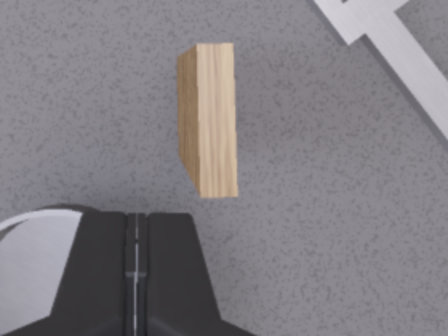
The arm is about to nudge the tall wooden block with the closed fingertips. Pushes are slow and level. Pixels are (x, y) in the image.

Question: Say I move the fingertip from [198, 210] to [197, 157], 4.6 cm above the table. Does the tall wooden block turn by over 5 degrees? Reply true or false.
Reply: false

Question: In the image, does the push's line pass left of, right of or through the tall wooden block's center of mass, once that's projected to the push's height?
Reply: Through it

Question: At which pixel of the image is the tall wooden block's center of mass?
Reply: [200, 111]
